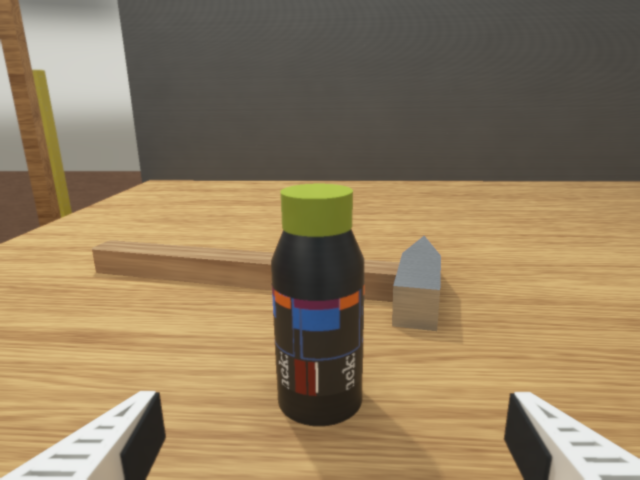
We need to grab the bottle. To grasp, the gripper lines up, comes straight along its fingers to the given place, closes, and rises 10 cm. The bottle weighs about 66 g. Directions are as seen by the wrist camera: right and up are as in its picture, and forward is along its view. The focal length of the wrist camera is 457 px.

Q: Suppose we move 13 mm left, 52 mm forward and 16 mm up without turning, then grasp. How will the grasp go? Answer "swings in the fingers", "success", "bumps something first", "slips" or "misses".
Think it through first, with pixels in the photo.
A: Open fingertips: (176, 325) and (420, 325)
Their height above the table: 42 mm
Way in: clear.
The fingers overlap it by 8 mm from their tips.
They meet a corner or a slope.
That's too steep for friction to hold.
Answer: slips

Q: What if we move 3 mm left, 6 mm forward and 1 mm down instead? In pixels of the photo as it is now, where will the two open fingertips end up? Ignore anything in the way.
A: (162, 410) and (489, 411)

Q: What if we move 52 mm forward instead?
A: (207, 365) and (452, 365)

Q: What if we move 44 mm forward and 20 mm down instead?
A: (202, 423) and (458, 424)

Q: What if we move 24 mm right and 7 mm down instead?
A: (246, 437) and (591, 439)

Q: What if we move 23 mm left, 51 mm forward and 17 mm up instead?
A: (150, 324) and (395, 324)

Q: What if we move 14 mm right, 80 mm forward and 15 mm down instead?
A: (252, 381) and (465, 382)
